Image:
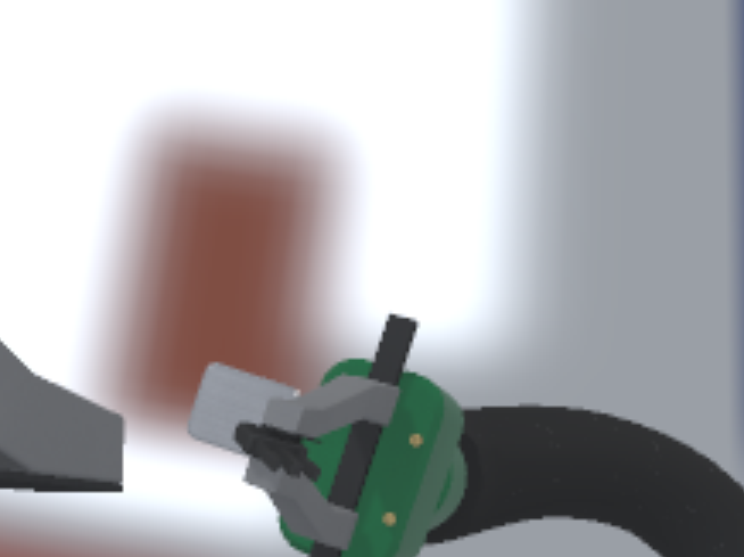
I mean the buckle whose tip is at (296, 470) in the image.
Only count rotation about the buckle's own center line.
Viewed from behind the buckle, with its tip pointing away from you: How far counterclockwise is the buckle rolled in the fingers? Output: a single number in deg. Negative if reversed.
-2.3
